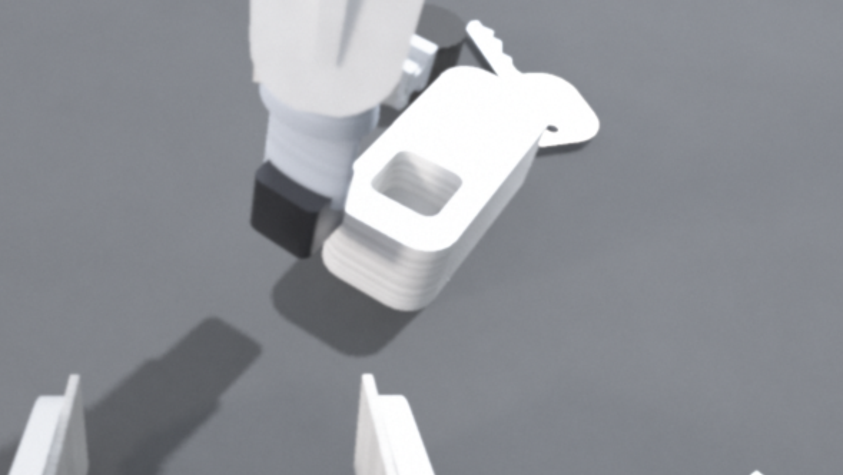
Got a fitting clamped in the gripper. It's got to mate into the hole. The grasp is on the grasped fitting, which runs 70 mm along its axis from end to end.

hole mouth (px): (416, 182)
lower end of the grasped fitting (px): (296, 223)
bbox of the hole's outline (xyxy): [363, 145, 468, 222]
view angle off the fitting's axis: 39°
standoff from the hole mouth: 3.4 mm
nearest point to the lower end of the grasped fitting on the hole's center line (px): (420, 170)
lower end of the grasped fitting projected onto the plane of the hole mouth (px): (294, 234)
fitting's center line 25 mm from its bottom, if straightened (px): (311, 127)
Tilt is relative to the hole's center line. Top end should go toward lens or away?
away
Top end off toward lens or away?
toward
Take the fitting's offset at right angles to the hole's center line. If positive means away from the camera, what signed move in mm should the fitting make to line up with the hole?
+22.7 mm
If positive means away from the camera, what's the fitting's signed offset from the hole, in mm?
-22.7 mm
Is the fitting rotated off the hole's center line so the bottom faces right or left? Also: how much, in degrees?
left, 1°
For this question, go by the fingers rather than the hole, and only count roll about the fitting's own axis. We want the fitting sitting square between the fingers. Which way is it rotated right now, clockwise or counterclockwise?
Right now it's rotated clockwise, by 25°.
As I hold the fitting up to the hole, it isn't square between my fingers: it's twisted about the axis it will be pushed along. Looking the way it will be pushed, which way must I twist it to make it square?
Counterclockwise
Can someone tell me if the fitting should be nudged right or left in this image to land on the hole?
It should be nudged right.
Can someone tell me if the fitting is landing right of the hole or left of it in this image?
It's landing left of it.
